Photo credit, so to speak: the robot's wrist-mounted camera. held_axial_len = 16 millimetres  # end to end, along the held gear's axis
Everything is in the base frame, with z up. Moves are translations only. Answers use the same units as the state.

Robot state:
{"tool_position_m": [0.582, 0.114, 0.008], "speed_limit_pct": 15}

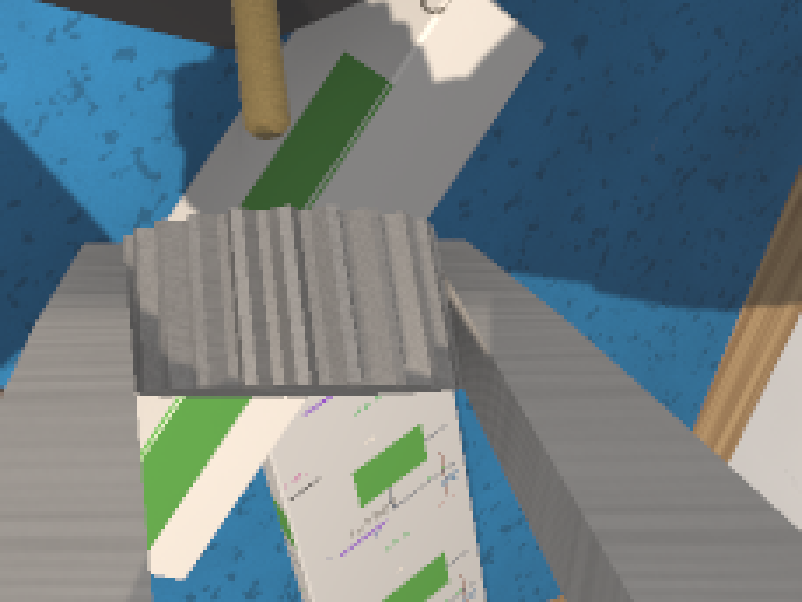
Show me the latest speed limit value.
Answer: 15%
